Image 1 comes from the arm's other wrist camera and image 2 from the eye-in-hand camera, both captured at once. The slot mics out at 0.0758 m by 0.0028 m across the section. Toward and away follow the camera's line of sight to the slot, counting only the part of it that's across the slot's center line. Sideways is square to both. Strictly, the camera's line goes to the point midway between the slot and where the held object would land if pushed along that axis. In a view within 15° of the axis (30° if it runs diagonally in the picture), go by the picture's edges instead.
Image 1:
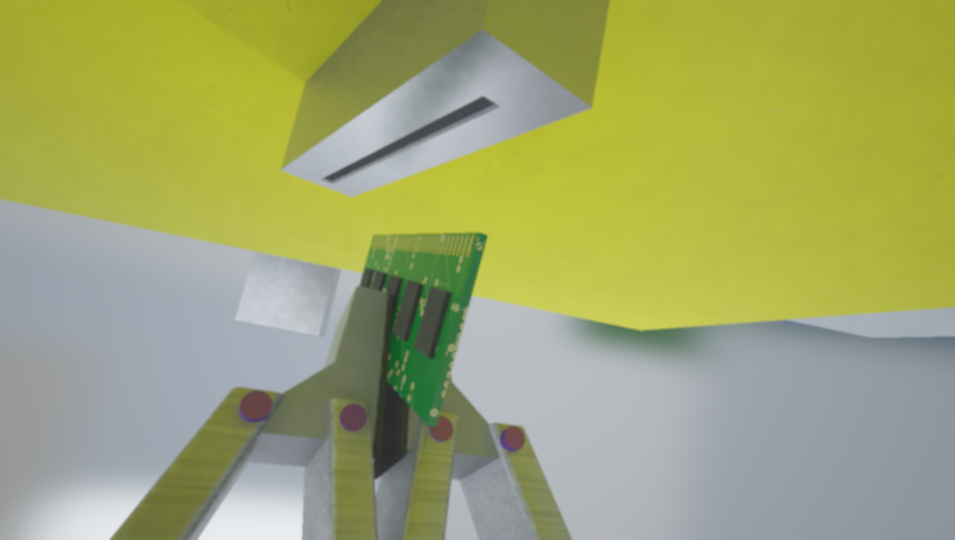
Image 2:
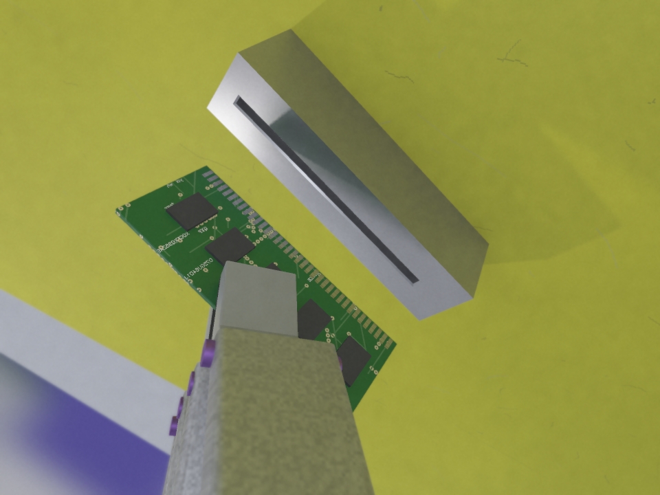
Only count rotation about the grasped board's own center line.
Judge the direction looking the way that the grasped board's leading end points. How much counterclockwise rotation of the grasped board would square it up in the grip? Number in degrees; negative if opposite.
+3

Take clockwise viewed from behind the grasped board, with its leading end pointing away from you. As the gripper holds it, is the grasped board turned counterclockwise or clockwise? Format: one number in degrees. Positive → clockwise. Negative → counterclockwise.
+3
